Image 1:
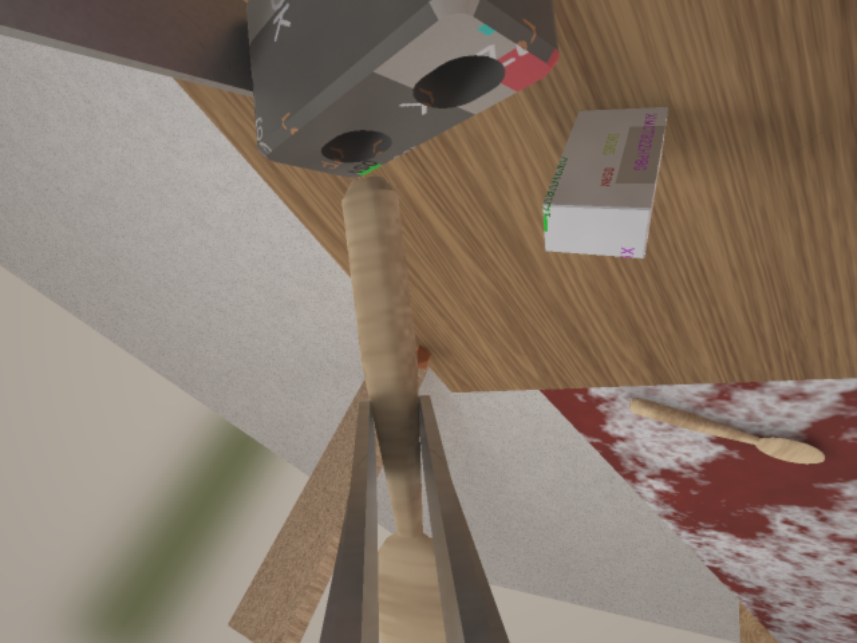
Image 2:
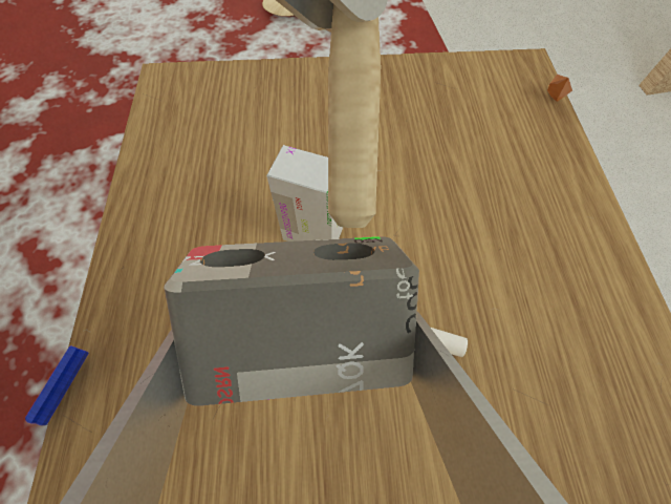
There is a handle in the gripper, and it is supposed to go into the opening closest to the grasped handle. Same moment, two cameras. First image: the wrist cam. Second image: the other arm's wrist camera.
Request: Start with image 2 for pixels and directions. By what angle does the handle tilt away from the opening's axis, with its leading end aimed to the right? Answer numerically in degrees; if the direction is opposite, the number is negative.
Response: -1

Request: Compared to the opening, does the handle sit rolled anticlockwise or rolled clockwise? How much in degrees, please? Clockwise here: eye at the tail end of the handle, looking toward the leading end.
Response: clockwise, 21°

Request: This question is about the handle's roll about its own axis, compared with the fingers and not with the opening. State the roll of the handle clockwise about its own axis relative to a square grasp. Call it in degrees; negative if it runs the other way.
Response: -29

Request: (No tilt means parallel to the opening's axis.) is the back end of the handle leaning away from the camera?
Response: yes

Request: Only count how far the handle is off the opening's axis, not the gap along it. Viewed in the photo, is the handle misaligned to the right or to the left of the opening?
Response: Right

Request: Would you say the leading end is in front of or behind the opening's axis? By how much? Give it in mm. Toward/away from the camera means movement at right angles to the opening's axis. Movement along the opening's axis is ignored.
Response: behind, 5 mm

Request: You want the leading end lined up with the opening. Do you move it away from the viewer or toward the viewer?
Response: toward
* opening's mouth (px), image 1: [356, 147]
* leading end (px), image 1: [367, 181]
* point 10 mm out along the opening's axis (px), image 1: [360, 189]
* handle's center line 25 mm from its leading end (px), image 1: [380, 281]
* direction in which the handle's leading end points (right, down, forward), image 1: [-0.12, -0.99, -0.01]
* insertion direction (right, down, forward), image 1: [-0.10, -0.99, 0.06]
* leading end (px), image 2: [351, 225]
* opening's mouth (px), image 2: [344, 251]
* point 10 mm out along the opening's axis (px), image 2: [343, 218]
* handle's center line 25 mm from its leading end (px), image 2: [353, 140]
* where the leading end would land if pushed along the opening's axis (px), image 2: [351, 245]
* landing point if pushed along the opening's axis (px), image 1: [365, 156]
